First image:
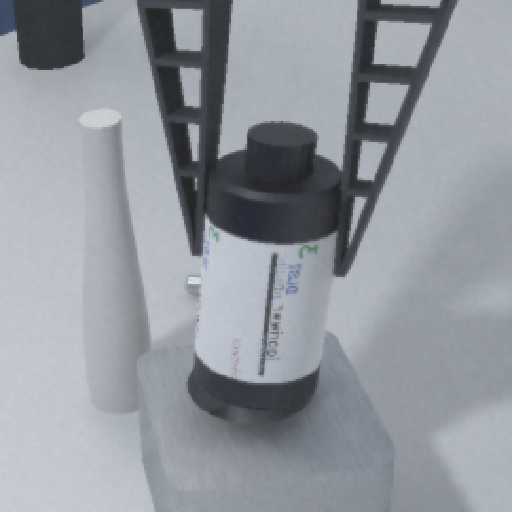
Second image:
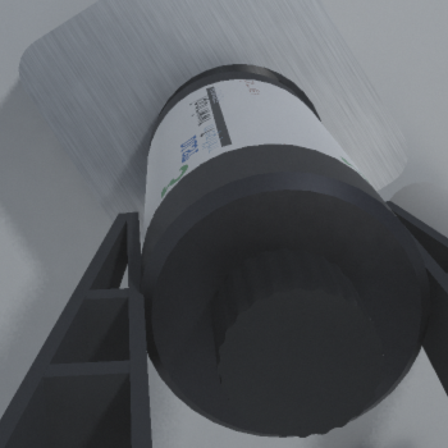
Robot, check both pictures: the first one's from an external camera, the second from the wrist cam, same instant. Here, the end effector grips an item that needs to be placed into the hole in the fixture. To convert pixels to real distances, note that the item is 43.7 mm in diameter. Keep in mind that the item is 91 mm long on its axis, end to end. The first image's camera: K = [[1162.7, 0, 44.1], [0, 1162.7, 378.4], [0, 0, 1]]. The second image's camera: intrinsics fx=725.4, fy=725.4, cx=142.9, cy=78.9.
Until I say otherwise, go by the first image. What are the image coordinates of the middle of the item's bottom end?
[254, 378]
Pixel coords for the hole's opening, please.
[250, 383]
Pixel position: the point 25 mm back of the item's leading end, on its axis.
[261, 317]
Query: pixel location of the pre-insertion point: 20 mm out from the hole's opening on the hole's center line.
[251, 337]
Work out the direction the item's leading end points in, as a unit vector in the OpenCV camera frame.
[0.00, 0.84, 0.54]
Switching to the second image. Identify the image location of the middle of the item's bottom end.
[234, 154]
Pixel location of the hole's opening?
[238, 151]
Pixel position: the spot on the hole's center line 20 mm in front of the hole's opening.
[251, 168]
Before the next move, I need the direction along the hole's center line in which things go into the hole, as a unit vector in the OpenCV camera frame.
[-0.03, -0.09, 1.00]
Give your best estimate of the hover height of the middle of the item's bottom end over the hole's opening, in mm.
3
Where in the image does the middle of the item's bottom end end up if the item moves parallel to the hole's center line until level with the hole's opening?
[232, 152]
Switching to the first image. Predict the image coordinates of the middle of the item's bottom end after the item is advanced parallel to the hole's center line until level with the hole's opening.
[254, 384]
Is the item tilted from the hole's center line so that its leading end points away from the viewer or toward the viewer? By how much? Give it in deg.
5 degrees toward
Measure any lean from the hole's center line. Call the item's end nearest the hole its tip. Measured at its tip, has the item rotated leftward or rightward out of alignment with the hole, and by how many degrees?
Leftward, 5°
